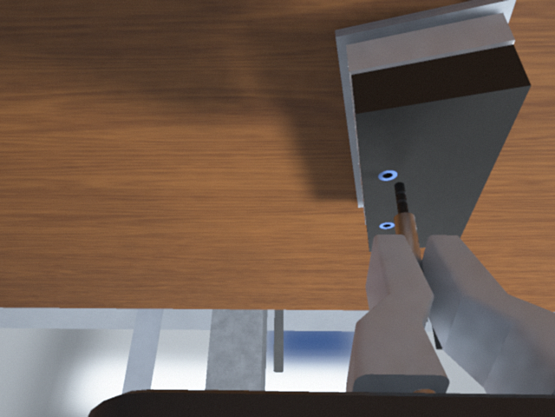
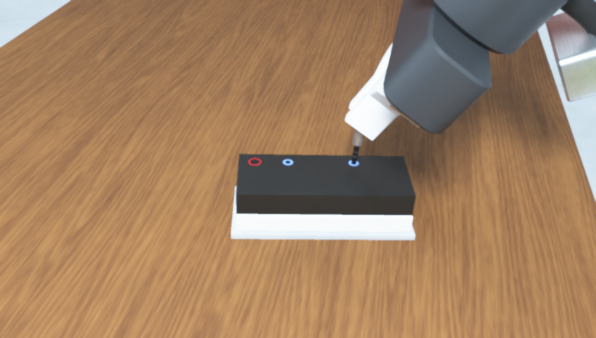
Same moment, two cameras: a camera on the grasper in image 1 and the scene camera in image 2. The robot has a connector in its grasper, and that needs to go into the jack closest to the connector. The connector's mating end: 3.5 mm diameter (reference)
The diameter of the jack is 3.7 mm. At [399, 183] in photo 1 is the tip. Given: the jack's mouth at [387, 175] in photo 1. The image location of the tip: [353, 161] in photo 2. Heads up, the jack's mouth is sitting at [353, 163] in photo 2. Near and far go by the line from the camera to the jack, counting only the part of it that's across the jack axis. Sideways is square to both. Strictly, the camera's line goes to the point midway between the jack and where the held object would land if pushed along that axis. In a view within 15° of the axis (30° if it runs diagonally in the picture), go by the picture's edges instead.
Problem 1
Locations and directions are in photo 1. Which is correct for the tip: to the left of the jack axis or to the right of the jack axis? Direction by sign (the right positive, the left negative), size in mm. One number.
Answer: 3.4

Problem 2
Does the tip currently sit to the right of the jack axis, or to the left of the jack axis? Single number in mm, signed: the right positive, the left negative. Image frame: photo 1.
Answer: 3.4

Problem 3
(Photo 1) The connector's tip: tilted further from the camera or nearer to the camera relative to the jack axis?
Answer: Further
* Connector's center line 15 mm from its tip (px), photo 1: [404, 220]
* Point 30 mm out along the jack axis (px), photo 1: [399, 253]
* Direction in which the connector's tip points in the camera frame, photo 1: [0.05, -0.85, 0.52]
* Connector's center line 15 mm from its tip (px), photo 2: [357, 142]
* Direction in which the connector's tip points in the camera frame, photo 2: [-0.11, 0.83, 0.55]
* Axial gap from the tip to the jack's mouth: 3.7 mm
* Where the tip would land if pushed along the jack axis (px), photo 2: [353, 166]
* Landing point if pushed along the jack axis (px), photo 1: [397, 175]
